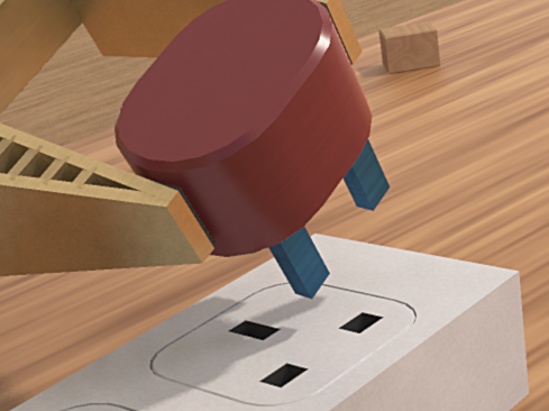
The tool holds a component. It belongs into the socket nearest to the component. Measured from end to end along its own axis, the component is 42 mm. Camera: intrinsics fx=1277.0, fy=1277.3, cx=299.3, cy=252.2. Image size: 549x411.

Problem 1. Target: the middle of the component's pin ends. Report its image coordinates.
(305, 230)
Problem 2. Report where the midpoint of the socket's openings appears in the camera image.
(284, 337)
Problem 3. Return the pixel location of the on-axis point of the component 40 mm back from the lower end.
(223, 79)
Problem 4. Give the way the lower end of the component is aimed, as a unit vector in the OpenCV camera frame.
[0.35, 0.63, 0.69]
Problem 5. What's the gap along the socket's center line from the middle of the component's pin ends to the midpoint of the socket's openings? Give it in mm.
13.7 mm
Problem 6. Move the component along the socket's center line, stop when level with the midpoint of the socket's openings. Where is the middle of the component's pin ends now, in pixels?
(314, 294)
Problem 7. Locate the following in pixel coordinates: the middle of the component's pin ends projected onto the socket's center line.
(273, 270)
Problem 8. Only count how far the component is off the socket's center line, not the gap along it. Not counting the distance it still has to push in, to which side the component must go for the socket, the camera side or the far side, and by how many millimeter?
To the camera side, 17.0 mm.
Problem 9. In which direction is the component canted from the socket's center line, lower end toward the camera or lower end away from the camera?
Away
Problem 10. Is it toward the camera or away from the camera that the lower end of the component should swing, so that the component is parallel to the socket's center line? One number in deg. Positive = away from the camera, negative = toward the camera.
-23
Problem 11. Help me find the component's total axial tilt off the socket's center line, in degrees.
27 degrees
